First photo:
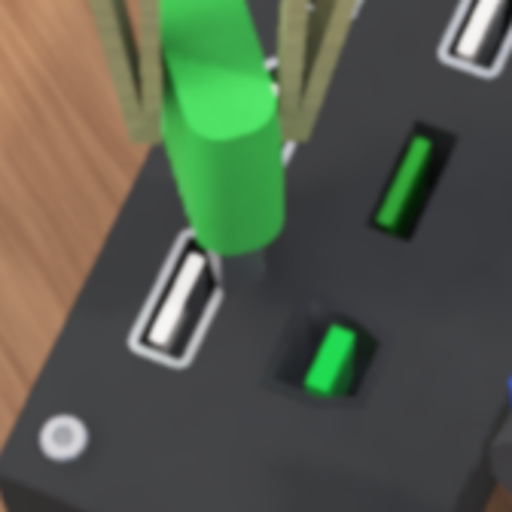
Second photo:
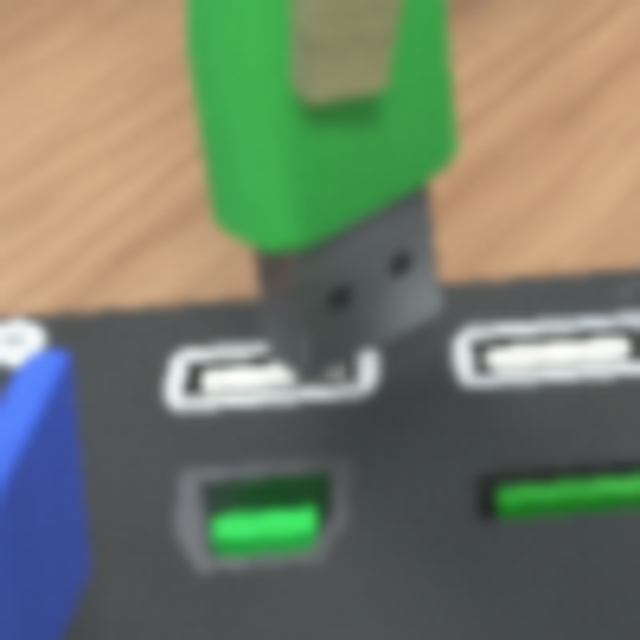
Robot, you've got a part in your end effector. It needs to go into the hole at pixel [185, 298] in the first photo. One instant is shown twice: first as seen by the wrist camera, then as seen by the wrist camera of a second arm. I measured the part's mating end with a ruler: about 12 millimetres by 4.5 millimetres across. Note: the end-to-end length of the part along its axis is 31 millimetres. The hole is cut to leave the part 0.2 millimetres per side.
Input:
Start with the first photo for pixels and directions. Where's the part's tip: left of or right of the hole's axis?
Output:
right

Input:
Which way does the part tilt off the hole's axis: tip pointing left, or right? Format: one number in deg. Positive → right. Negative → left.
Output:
0

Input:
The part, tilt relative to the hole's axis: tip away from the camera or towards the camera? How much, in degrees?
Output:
0 degrees

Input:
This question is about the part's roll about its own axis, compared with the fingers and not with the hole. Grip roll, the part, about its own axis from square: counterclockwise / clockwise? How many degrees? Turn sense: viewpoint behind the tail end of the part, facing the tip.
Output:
15 degrees counterclockwise

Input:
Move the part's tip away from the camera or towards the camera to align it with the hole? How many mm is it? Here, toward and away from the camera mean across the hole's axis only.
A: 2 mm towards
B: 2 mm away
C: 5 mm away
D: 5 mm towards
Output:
D

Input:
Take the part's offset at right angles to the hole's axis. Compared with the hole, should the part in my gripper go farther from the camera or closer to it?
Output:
It should go closer to the camera.

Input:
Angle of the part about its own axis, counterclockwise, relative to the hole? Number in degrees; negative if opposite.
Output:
41

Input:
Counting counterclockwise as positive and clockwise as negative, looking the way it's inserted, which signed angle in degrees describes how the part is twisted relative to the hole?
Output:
41°
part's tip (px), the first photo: [225, 232]
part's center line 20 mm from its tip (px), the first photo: [217, 122]
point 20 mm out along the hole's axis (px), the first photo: [173, 196]
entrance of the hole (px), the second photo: [272, 373]
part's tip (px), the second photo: [357, 337]
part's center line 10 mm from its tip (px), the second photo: [342, 214]
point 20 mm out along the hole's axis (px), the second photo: [235, 124]
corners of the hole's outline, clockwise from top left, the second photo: [183, 359], [363, 345], [362, 387], [178, 402]
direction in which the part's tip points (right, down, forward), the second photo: [0.03, 0.83, 0.55]
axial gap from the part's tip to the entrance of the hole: 4 mm
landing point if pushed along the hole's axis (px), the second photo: [362, 379]
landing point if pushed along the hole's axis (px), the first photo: [226, 249]

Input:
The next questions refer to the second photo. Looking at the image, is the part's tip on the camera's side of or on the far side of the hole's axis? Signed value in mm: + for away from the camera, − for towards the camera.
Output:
-2

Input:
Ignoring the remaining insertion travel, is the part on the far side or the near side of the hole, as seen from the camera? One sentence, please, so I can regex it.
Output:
It is on the near side.
